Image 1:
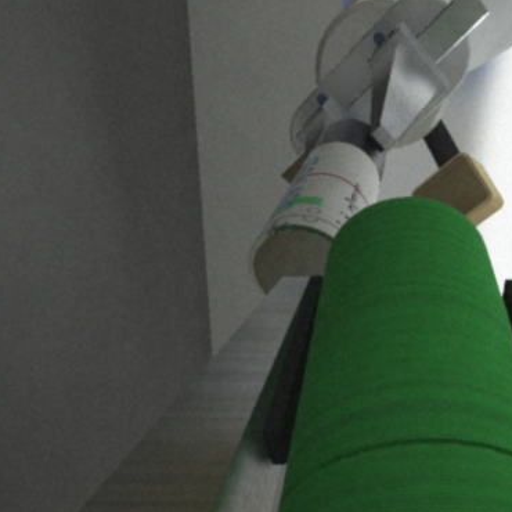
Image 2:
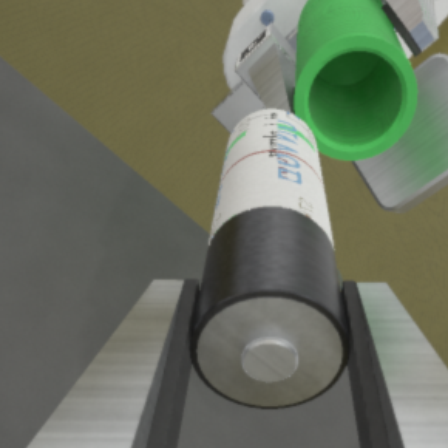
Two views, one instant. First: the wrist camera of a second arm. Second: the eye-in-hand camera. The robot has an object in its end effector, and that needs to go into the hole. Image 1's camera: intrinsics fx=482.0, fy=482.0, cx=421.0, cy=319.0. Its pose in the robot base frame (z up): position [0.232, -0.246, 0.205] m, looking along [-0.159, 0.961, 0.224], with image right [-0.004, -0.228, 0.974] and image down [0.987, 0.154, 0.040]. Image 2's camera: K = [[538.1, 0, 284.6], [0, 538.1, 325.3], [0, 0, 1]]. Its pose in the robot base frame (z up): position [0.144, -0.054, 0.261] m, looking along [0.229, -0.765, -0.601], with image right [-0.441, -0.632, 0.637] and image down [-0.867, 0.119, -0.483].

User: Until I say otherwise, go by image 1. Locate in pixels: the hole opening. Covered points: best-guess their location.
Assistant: [408, 272]
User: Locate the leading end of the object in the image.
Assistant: [302, 274]
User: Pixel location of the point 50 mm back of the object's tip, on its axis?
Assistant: [342, 177]
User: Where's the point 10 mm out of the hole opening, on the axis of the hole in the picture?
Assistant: [407, 243]
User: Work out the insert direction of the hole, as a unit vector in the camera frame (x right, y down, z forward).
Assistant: [0.05, 0.63, -0.78]
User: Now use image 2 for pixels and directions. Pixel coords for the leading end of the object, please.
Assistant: [272, 155]
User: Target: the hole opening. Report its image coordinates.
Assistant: [355, 102]
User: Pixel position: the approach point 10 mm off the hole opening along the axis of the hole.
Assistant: [358, 119]
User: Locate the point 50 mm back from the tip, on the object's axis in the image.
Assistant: [270, 272]
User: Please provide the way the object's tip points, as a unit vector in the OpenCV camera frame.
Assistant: [-0.01, -0.62, 0.78]
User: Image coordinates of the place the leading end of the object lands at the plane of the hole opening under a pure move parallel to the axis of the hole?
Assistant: [273, 139]
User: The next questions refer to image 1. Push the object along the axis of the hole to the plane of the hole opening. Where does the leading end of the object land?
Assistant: [295, 300]
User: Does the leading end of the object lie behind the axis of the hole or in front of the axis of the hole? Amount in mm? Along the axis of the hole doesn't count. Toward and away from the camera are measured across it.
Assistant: Behind, 8.9 mm
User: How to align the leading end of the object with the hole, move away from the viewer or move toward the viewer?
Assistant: Toward
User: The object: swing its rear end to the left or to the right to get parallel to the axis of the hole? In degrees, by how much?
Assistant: Left, 4.4°
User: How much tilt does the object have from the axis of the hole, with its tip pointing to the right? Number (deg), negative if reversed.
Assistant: -4.4
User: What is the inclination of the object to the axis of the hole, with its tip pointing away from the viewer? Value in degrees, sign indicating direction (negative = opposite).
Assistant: -0.5
